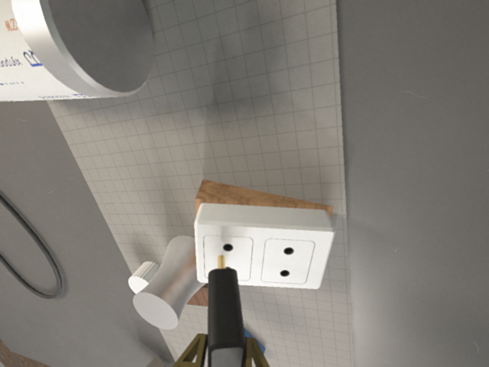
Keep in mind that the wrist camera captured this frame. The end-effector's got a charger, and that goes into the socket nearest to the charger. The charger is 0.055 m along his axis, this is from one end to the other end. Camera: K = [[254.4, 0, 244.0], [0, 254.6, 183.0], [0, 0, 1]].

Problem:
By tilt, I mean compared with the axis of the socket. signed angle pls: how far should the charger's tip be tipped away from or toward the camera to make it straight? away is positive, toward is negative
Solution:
+2°
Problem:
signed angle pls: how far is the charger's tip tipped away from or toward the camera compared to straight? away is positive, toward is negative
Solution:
-2°
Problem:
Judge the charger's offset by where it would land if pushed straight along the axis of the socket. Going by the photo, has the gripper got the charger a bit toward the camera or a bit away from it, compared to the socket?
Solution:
A bit away from the camera, 3.8 mm.
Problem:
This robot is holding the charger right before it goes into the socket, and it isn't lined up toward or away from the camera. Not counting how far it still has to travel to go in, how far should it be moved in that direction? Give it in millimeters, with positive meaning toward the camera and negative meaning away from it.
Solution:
+3.8 mm
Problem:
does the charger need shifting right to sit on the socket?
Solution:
yes
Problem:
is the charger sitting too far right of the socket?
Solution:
no
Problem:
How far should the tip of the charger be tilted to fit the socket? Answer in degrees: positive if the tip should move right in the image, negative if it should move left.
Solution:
+9°
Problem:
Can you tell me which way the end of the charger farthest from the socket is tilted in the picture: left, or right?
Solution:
Right
